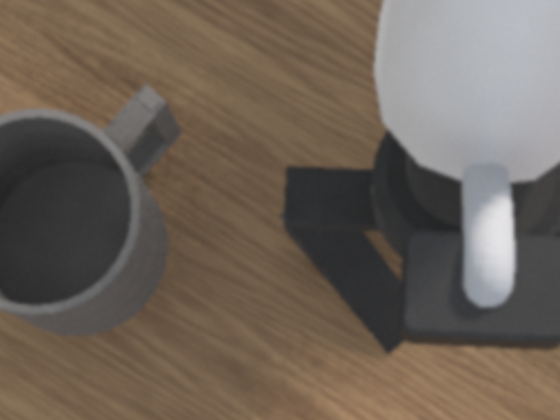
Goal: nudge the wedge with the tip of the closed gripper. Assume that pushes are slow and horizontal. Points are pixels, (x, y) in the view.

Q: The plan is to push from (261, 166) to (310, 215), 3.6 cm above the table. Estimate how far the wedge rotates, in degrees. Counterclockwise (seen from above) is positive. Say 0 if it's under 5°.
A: 0
